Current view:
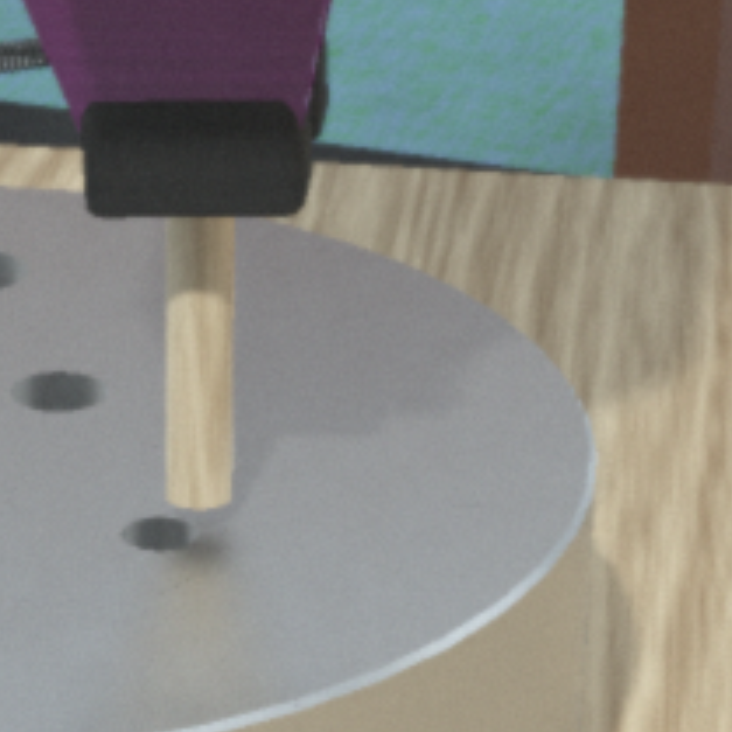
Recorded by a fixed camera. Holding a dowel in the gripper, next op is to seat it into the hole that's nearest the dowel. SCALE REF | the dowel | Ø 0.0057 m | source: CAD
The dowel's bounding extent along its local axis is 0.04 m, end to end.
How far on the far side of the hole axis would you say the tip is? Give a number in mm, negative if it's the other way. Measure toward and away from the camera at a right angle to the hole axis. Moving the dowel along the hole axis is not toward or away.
2.1

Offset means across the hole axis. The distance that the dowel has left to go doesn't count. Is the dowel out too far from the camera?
Yes

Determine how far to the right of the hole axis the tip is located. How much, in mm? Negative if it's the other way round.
3.4

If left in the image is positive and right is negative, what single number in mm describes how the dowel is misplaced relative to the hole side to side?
-3.4 mm

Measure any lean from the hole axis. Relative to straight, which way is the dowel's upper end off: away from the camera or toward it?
Its upper end is off away from the camera.
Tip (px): [198, 496]
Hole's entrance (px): [159, 533]
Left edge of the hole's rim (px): [121, 533]
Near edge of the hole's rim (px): [159, 550]
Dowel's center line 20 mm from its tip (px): [200, 275]
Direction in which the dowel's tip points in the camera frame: [-0.01, 0.92, 0.38]
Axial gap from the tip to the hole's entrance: 2.6 mm
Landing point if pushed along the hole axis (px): [198, 523]
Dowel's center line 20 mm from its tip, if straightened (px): [199, 280]
